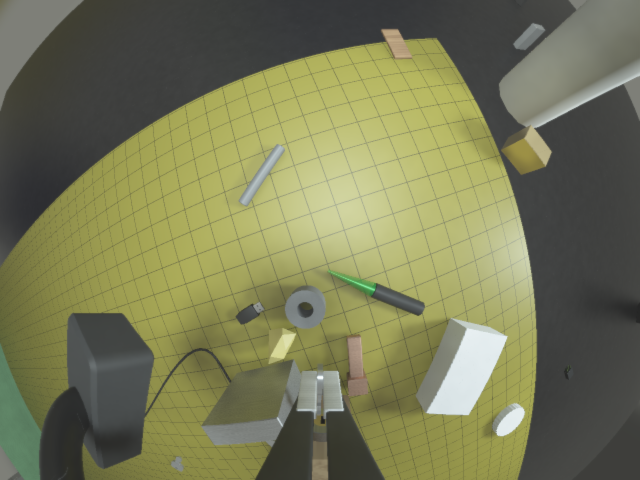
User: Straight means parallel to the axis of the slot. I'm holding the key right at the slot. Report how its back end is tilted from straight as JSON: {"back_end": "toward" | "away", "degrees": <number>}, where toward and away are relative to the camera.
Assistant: {"back_end": "away", "degrees": 5.1}
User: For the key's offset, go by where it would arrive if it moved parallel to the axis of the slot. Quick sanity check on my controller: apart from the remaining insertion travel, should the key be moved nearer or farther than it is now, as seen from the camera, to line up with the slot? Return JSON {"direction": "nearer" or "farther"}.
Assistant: {"direction": "farther"}
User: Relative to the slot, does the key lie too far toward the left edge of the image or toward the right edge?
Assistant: It lies too far toward the left edge.
